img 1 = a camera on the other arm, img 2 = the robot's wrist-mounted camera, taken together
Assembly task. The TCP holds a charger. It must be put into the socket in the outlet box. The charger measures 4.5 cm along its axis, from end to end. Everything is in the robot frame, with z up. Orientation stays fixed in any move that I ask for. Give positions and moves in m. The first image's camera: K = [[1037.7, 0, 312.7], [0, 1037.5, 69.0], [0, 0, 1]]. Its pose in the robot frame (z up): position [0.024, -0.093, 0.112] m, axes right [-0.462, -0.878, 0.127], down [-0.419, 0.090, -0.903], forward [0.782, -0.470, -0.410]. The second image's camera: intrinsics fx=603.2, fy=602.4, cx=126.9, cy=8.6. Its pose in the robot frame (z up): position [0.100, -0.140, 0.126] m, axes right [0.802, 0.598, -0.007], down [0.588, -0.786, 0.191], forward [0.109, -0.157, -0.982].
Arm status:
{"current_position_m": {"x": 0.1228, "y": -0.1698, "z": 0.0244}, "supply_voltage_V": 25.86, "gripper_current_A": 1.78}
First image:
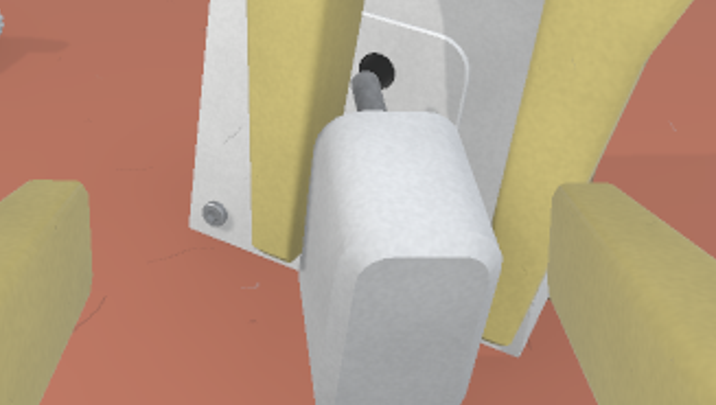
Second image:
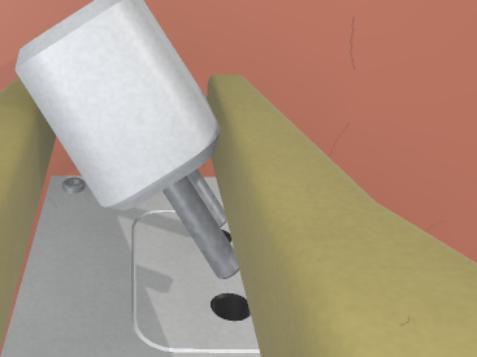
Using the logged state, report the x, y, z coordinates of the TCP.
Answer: {"x": 0.1228, "y": -0.1698, "z": 0.0244}

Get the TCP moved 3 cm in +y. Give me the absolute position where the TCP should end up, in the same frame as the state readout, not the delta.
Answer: {"x": 0.1228, "y": -0.1398, "z": 0.0244}
